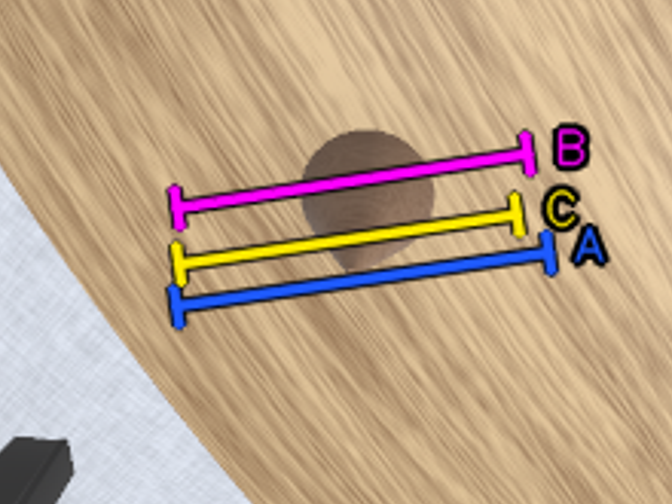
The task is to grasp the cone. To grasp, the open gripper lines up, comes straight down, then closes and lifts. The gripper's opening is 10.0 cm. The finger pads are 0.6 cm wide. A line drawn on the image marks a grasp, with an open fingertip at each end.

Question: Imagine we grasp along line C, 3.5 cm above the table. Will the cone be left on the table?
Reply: No.
